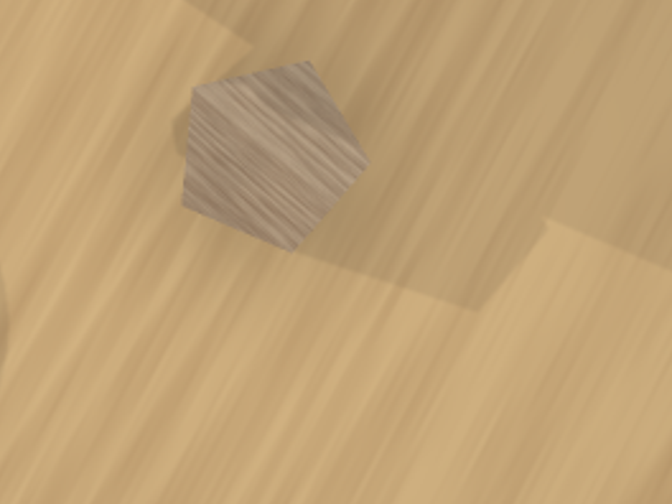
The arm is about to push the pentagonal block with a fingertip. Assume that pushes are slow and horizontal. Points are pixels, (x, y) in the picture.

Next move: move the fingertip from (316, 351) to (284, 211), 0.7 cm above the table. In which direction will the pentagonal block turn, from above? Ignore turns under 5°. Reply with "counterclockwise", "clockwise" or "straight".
straight
